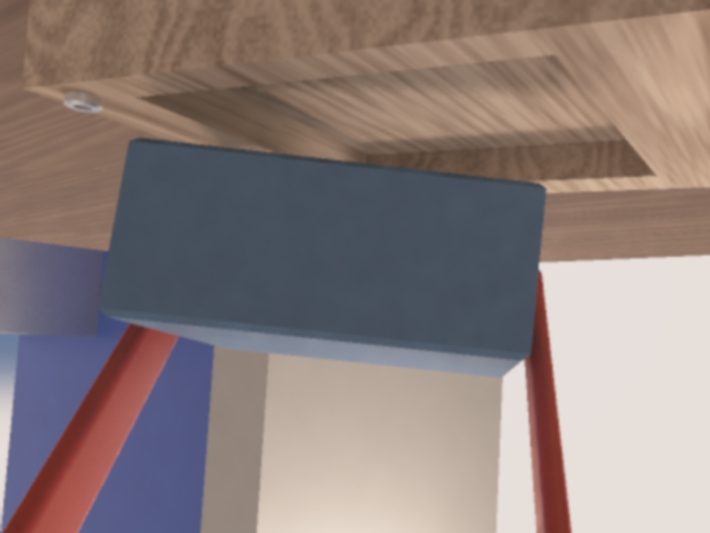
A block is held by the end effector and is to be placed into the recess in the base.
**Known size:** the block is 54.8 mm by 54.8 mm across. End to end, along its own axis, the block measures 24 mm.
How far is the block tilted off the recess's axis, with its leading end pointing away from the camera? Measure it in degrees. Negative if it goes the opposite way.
4
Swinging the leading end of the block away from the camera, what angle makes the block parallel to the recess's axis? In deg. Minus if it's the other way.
-4
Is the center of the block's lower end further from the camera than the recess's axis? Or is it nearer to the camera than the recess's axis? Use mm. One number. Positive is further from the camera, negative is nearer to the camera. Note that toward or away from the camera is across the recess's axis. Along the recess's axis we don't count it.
3.1
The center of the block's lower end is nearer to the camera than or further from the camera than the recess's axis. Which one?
Further
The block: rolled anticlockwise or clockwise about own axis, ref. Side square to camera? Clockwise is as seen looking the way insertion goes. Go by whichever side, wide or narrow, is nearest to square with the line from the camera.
Anticlockwise
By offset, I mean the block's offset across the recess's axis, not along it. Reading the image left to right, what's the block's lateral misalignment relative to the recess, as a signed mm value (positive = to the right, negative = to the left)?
-10.1 mm
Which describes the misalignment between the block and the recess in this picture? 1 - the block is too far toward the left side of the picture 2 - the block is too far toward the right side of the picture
1
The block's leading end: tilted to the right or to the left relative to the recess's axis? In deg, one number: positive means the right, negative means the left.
4
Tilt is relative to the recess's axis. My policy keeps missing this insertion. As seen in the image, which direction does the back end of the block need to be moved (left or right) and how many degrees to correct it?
Right, 4 degrees
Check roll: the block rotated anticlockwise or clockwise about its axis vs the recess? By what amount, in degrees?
Clockwise, 24°
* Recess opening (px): (430, 142)
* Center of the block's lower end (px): (365, 209)
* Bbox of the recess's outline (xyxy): [134, 54, 657, 188]
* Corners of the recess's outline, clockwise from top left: (134, 97), (555, 54), (657, 176), (364, 188)
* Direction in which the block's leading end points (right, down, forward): [0.10, -0.98, 0.16]
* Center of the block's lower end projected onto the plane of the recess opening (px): (369, 142)
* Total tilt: 6°
